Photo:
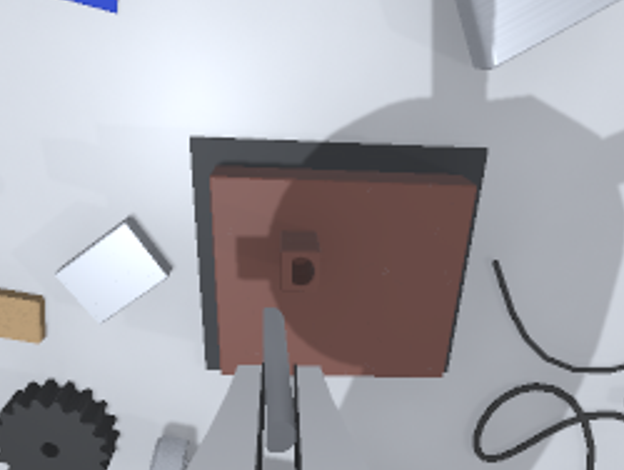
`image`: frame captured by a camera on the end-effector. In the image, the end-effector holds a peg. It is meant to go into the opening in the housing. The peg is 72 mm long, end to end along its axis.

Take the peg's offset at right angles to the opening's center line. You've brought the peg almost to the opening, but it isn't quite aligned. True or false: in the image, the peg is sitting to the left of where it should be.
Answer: True

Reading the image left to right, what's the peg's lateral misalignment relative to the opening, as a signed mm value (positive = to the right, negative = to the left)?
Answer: -10.4 mm

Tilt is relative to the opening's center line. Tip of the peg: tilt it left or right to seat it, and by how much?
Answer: Right by 2.1°

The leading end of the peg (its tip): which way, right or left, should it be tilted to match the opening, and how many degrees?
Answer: Right, 2.1°

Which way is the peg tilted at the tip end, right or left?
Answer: Left

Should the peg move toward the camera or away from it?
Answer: toward
